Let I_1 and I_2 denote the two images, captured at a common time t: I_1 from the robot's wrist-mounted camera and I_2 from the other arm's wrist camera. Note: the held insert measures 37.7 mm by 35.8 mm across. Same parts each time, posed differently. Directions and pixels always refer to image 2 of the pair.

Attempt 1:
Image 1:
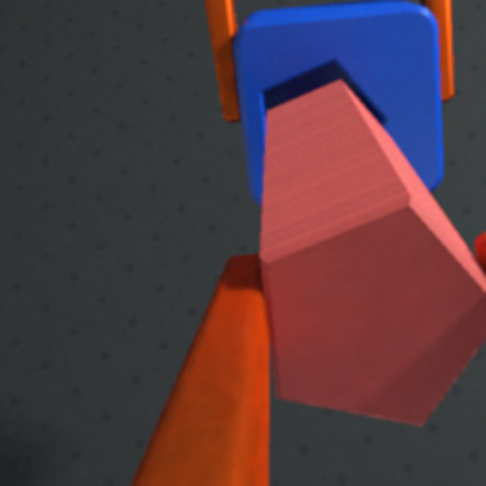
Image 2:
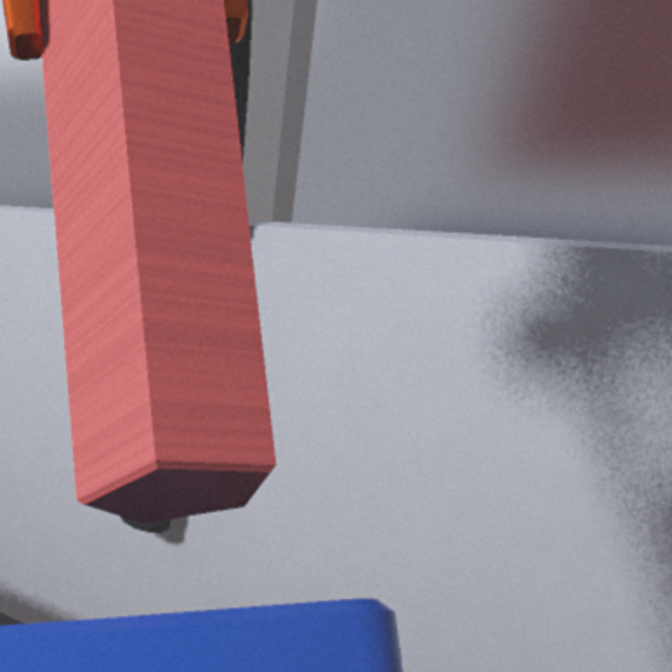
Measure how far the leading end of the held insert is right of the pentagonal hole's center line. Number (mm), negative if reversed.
0
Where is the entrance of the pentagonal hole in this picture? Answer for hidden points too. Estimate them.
(192,634)
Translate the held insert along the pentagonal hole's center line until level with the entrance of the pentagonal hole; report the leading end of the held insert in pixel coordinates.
(192,634)
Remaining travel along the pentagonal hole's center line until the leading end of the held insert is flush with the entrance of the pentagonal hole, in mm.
27 mm

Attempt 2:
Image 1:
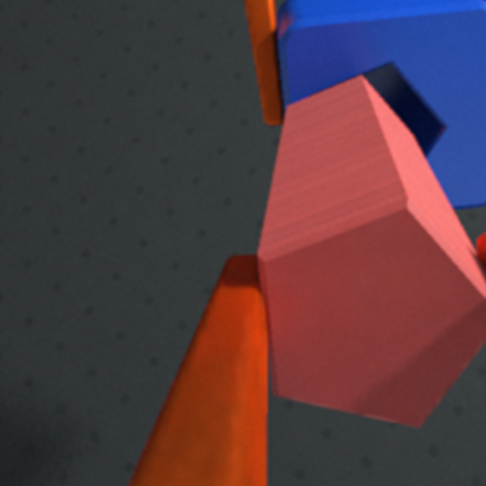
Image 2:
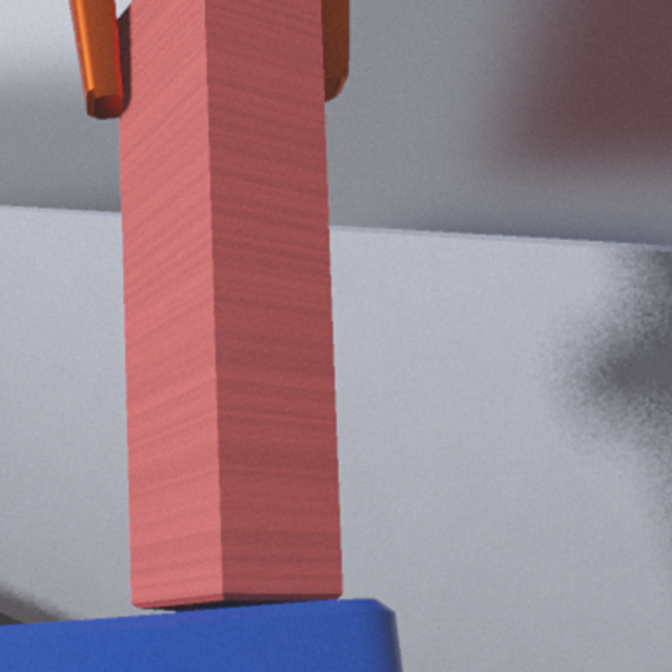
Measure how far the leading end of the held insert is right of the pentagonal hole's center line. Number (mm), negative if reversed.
9
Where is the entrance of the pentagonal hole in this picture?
(192,634)
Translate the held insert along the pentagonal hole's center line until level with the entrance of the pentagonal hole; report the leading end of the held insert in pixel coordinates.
(238,630)
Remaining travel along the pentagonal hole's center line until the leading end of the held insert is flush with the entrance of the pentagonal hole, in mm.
5 mm

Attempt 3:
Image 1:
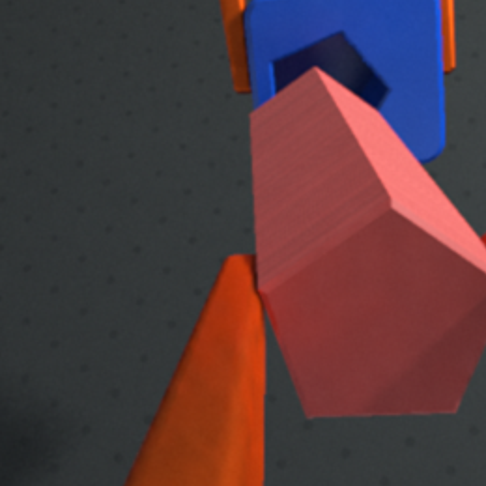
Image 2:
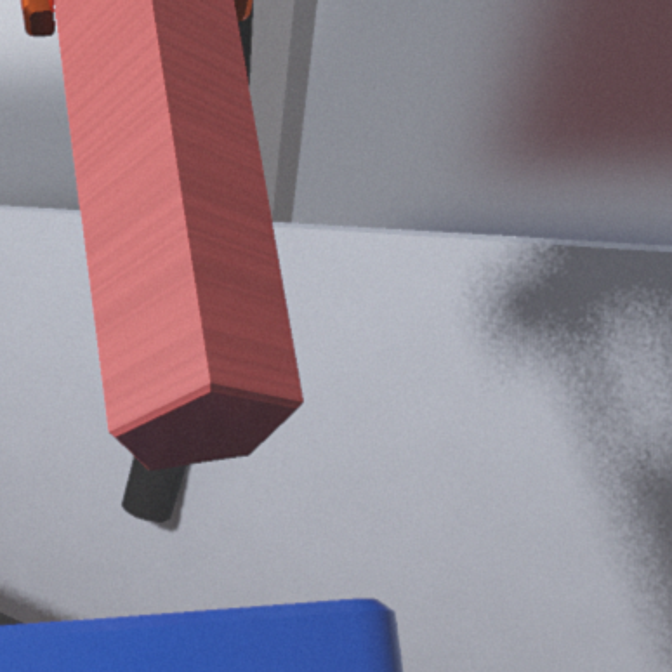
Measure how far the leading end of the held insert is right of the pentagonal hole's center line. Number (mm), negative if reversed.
6
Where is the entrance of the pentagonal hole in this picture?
(192,634)
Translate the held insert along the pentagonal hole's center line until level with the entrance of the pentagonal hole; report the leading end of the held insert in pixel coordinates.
(224,633)
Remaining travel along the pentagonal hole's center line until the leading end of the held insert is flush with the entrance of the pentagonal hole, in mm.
40 mm
